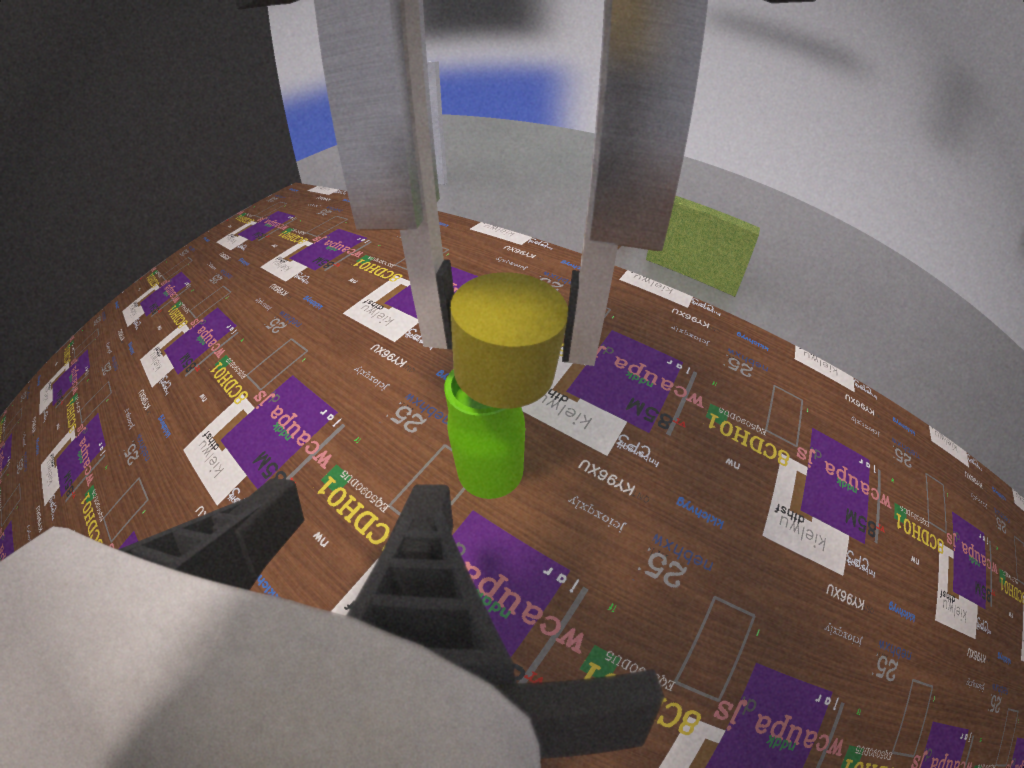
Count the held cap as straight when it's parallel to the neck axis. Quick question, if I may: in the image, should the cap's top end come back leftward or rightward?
It should come back 4° leftward.

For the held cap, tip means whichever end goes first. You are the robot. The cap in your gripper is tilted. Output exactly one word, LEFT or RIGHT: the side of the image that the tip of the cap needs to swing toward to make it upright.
RIGHT

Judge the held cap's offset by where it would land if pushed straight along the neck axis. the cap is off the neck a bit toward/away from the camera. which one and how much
toward, 3.6 mm

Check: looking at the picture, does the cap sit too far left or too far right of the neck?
Too far right

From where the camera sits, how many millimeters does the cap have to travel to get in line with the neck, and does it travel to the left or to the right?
9.0 mm, to the left
